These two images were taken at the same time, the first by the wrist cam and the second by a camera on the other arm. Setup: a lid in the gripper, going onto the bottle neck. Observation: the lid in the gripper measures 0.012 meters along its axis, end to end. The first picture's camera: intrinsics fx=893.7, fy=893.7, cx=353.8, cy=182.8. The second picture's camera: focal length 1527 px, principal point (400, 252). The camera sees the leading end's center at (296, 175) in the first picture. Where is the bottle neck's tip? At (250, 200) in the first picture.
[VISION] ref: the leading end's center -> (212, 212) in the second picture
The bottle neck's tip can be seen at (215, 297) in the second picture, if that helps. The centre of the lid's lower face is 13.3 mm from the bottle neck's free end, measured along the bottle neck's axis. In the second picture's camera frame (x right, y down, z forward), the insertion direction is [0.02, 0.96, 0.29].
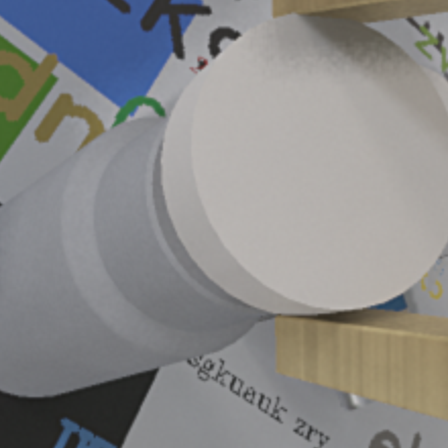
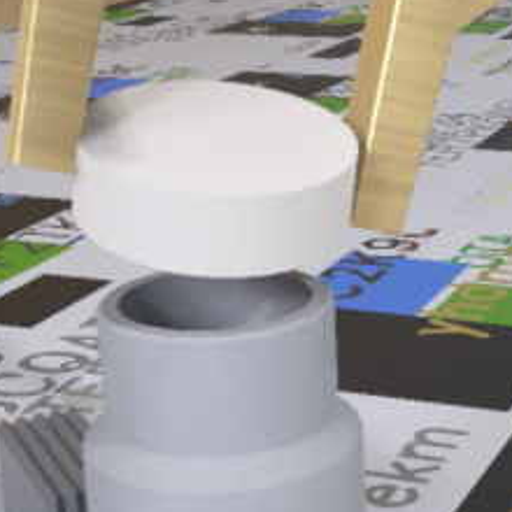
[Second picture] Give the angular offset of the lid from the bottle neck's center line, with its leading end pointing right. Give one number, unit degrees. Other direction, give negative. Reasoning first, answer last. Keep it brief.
Leading end at (212, 212)
10 mm back along its center line: (216, 148)
If it were straight, that would be at (208, 143)
The difference has a component of 8.1 px right
At about 7.15 px/mm, that's 8.1 / 7.15 = 1.1 mm
Its rear end leans asin(1.1 / 10) = 6° that way, so its leading end points left
Answer: -6
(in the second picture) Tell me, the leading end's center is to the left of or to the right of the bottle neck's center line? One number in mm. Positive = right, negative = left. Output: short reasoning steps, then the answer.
Leading end at (212, 212), bottle neck at (215, 297)
Gap along the axis ≈ 13.3 mm
Pushed straight on, it lands at (217, 300)
Its miss has a component of 1.7 px right
Scale that way ≈ 6.89 px/mm
Offset = 1.7 / 6.89 = 0.2 mm
Answer: 0.2
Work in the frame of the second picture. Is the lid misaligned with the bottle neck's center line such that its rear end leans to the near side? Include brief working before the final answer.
Leading end at (212, 212)
10 mm back along its center line: (216, 148)
If it were straight, that would be at (208, 143)
The difference has a component of 3.1 px to the near side
At about 1.55 px/mm, that's 3.1 / 1.55 = 2.0 mm
Its rear end leans asin(2.0 / 10) = 12° that way, so its leading end points to the far side
Answer: Yes
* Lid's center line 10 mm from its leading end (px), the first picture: (329, 160)
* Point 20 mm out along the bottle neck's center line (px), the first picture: (332, 161)
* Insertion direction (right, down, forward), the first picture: [-0.64, 0.28, 0.71]
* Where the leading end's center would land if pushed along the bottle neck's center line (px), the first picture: (244, 200)
